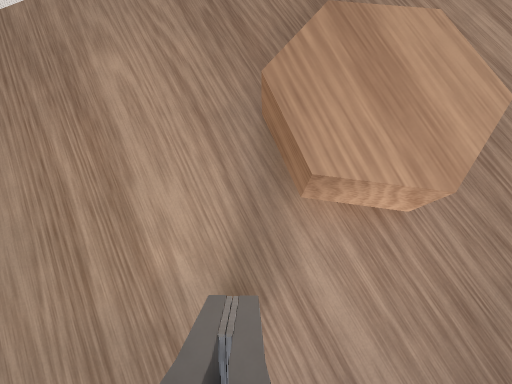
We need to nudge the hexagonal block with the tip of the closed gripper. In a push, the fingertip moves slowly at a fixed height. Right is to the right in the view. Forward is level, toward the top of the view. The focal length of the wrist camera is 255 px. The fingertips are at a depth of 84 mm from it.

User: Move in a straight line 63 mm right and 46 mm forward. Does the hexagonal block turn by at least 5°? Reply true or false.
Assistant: true

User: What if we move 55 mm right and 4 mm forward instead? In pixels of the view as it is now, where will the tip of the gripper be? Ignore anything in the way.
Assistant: (402, 308)
